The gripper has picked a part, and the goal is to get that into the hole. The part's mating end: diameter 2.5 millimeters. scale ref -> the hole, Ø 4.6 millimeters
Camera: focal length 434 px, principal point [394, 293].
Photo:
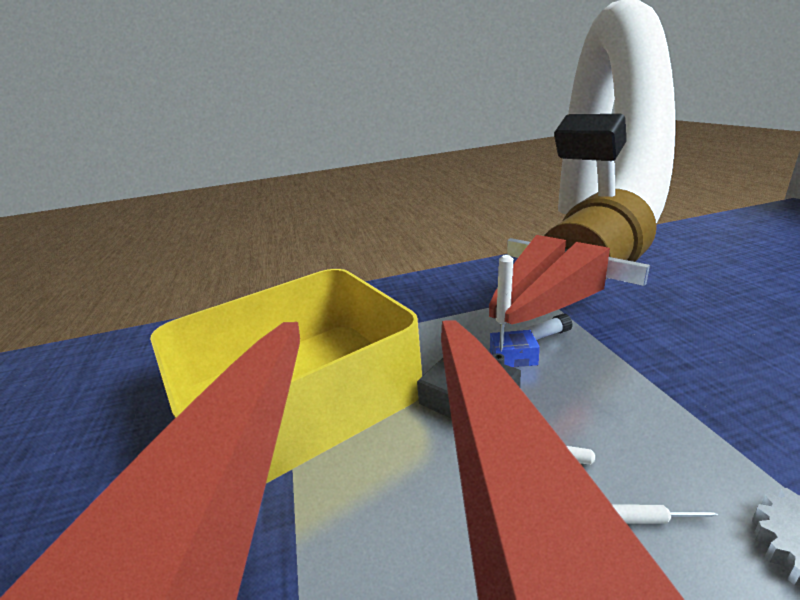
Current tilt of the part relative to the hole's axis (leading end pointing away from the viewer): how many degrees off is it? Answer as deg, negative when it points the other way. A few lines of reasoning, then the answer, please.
Leading end at [500, 351]
50 mm back along its center line: [504, 289]
If it were straight, that would be at [502, 289]
The difference has a component of 0.6 px away from the viewer
At about 0.69 px/mm, that's 0.6 / 0.69 = 0.9 mm
Its top leans asin(0.9 / 50) = 1° that way, so its leading end points toward the viewer
Final answer: -1

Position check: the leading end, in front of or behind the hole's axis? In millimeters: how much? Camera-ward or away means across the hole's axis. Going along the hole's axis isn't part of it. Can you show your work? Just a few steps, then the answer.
Leading end at [500, 351], hole at [498, 356]
Gap along the axis ≈ 1.7 mm
Pushed straight in, it lands at [500, 353]
Its miss has a component of 3.0 px away from the viewer
Scale that way ≈ 0.82 px/mm
Offset = 3.0 / 0.82 = 3.7 mm
Final answer: Behind, 3.7 mm

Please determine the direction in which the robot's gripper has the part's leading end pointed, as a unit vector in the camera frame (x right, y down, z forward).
[0.06, 0.89, 0.45]

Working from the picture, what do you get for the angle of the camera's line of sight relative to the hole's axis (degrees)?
54°
